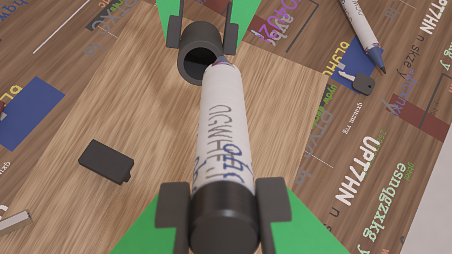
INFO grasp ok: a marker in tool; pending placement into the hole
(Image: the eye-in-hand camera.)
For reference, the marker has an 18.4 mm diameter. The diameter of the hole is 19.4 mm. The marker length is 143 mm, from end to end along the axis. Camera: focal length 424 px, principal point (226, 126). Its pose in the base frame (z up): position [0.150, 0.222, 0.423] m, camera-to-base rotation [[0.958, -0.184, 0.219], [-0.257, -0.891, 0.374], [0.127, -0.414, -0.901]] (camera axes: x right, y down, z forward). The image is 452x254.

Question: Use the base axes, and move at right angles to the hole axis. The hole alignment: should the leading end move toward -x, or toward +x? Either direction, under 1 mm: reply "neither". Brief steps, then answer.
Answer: Move to the right ≈ -11.9 mm, along [0.97, -0.20, 0.12]
Move further from the camera ≈ 6.0 mm, along [-0.03, -0.62, -0.78]
x: -11.9 × 0.97 + 6.0 × -0.03 = -11.7 mm
Final answer: -x
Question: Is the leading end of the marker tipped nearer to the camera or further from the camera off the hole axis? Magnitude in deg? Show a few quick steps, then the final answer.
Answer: If it were straight, the marker would be seen about 18° from end-on
It's seen about 19° from end-on
Its rear end leans 19 - 18 = 1° further from the camera, so its leading end points nearer to the camera
Final answer: 1° nearer
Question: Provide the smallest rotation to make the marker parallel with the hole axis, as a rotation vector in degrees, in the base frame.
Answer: [0, 1, 2]
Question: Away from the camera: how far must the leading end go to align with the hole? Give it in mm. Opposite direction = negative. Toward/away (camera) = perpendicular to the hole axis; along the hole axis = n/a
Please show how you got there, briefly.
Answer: Leading end at (221, 55), hole at (200, 64)
Gap along the axis ≈ 4.9 mm
Pushed straight in, it lands at (221, 52)
Its miss has a component of 10.3 px nearer to the camera
Scale that way ≈ 1.72 px/mm
Offset = 10.3 / 1.72 = 6.0 mm
Final answer: 6.0
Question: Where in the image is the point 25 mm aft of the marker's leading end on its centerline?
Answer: (222, 71)
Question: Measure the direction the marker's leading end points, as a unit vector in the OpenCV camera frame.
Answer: [-0.01, -0.47, 0.88]
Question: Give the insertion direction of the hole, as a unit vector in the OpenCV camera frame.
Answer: [-0.05, -0.47, 0.88]
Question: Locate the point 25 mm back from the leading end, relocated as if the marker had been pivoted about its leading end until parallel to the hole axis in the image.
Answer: (223, 71)
